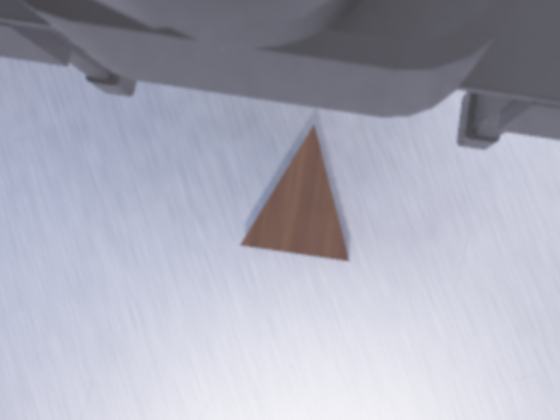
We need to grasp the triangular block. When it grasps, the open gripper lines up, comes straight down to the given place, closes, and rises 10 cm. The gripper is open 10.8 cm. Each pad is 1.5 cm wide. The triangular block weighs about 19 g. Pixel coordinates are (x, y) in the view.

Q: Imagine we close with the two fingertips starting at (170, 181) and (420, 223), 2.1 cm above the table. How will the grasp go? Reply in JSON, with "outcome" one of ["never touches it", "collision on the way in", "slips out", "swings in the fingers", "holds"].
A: {"outcome": "holds"}
